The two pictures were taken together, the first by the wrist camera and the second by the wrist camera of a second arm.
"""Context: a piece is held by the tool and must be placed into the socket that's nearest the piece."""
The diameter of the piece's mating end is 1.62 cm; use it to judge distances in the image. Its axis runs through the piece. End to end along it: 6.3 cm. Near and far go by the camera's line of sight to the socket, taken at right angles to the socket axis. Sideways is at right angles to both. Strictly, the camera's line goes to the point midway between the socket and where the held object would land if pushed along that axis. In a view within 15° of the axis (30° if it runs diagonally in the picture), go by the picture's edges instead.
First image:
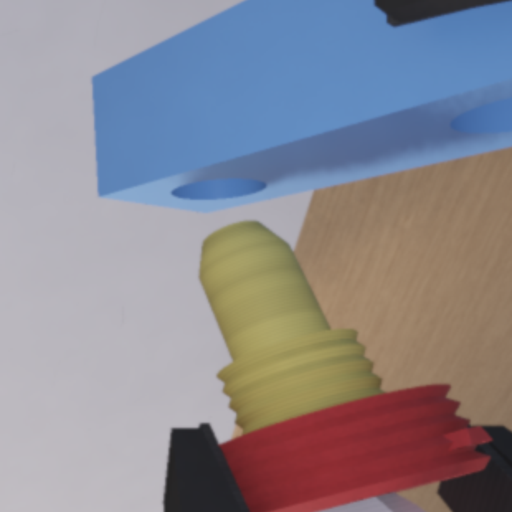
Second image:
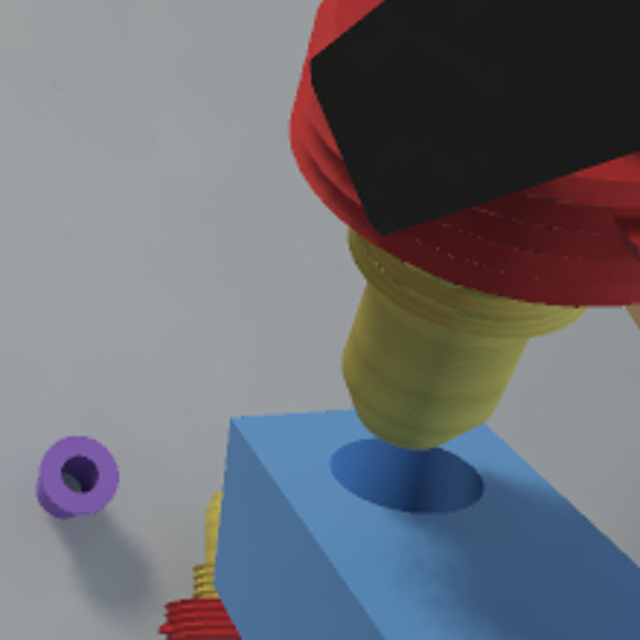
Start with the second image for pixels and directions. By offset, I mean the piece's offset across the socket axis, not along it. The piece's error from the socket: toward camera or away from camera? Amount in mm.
Toward camera, 1.3 mm.
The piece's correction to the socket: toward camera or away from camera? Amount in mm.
Away from camera, 1.3 mm.
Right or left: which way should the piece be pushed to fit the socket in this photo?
It should be pushed to the right.
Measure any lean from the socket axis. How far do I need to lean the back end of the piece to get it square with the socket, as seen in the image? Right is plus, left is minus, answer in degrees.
-9°
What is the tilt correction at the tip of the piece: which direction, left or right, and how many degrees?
Right, 9°
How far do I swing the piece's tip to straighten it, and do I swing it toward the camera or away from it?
18°, toward the camera
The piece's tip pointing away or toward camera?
away
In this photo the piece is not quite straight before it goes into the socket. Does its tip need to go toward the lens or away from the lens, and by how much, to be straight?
Toward the lens, 18°
